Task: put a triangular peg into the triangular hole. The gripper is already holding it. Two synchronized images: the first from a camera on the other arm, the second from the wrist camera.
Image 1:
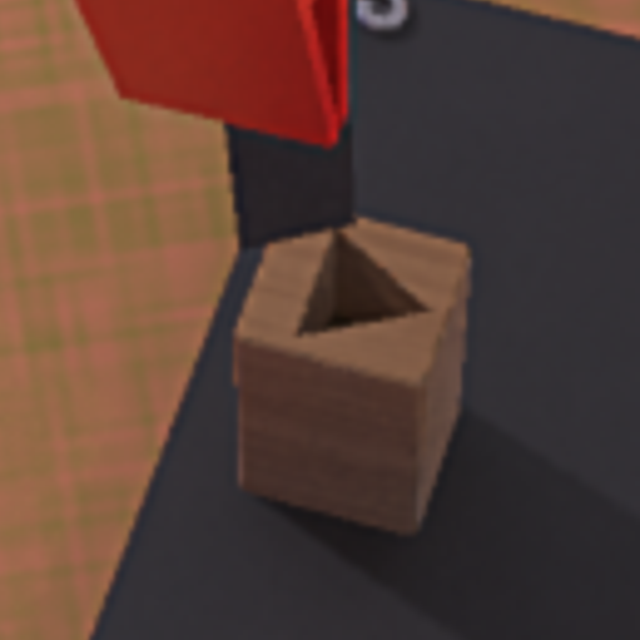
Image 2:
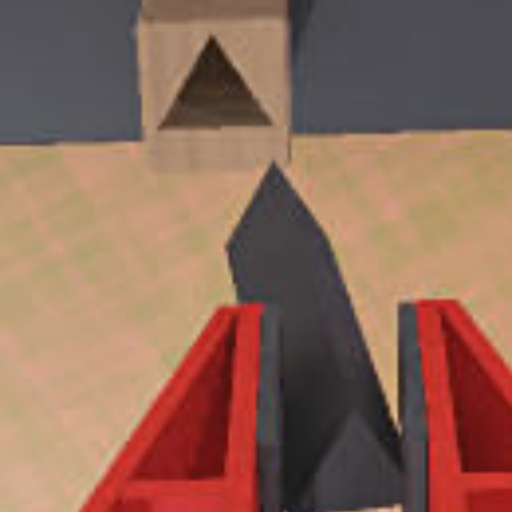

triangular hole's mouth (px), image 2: (214, 96)
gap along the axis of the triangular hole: 20.5 mm
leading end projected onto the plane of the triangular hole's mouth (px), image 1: (289, 336)
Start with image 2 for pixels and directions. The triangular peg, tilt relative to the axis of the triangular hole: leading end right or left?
left
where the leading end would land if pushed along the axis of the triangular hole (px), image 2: (275, 129)
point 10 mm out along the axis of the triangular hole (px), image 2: (211, 134)
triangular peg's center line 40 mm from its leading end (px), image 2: (345, 443)
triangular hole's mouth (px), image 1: (353, 290)
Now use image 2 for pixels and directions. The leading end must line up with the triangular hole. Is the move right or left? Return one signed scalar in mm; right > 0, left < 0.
-6.8
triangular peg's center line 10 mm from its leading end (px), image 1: (285, 153)
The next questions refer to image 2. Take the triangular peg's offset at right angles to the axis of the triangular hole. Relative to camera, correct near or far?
Near
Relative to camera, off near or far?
Far
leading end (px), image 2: (275, 214)
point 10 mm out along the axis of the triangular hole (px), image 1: (355, 228)
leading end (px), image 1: (289, 207)
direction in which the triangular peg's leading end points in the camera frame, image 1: [0.09, 0.35, 0.93]
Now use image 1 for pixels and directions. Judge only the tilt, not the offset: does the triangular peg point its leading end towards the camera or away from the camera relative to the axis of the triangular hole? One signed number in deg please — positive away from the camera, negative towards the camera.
8
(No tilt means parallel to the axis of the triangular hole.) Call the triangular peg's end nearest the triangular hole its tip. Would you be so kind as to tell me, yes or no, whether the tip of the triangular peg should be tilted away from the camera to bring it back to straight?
No
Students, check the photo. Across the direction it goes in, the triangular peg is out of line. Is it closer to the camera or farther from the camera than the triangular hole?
Closer
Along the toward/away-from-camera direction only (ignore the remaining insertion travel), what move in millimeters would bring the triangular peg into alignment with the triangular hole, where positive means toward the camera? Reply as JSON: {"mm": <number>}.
{"mm": -5.0}
